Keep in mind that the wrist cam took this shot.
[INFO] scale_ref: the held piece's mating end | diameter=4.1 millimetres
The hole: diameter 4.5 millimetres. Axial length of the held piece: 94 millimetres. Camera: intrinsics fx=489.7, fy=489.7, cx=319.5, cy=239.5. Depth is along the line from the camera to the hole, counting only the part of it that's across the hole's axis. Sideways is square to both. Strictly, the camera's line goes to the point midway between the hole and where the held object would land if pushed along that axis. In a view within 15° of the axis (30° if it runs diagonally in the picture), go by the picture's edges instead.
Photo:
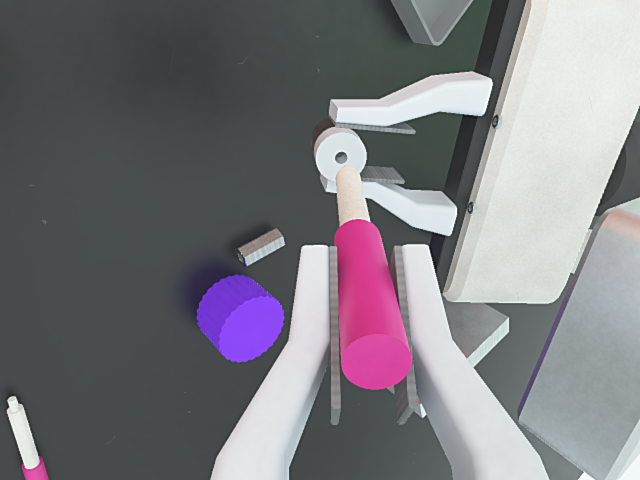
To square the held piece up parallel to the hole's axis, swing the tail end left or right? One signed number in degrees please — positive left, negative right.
-5
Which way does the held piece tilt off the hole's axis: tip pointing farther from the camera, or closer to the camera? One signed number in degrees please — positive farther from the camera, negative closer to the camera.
3
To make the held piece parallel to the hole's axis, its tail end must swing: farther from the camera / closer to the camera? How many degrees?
Farther, 3 deg
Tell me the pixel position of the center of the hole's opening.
[341, 157]
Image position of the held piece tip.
[346, 170]
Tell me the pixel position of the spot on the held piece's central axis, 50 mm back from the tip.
[357, 238]
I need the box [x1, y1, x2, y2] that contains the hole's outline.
[335, 151, 347, 163]
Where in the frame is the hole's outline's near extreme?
[338, 152]
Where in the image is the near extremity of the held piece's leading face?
[344, 165]
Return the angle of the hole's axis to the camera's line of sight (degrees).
20 deg
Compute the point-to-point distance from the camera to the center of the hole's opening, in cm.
17.4 cm
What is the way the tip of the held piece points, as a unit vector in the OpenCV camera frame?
[0.00, -0.44, 0.90]
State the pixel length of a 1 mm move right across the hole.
2.9
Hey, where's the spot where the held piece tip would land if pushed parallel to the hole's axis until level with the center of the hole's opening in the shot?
[341, 157]
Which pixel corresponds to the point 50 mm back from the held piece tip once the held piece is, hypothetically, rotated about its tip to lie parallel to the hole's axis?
[377, 242]
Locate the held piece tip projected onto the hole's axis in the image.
[346, 170]
